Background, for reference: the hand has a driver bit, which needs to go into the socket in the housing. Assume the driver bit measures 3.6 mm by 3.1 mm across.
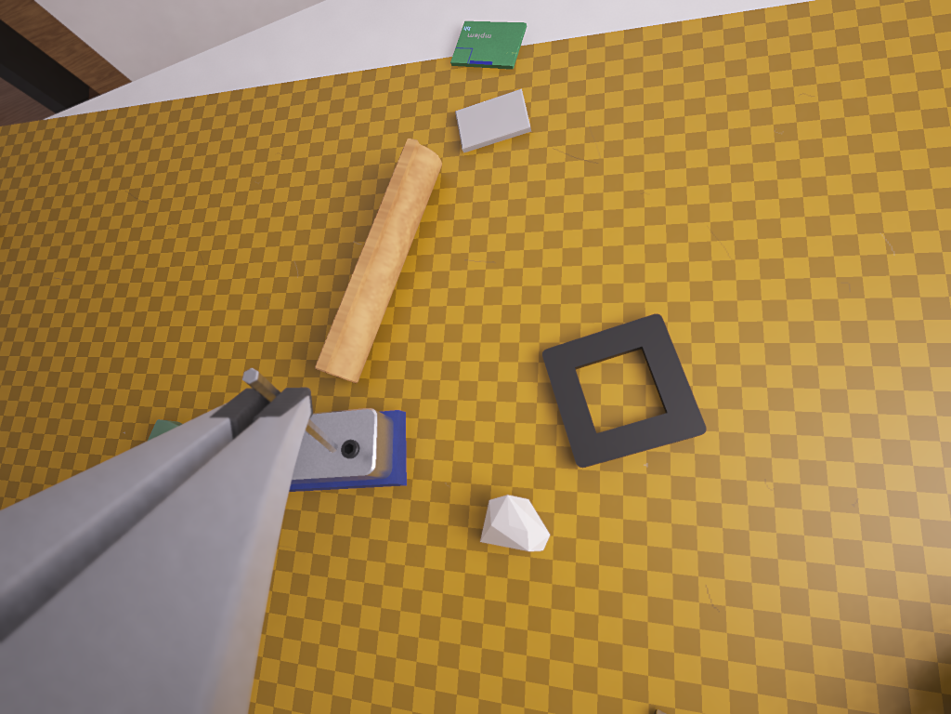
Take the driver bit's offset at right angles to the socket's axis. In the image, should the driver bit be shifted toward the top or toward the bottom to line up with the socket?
Toward the top

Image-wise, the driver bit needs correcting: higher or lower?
Higher

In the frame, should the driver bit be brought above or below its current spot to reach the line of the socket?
Above

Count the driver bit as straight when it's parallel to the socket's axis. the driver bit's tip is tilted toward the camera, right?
no

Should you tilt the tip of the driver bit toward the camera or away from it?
toward

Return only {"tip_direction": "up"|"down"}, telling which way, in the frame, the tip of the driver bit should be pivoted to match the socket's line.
{"tip_direction": "up"}
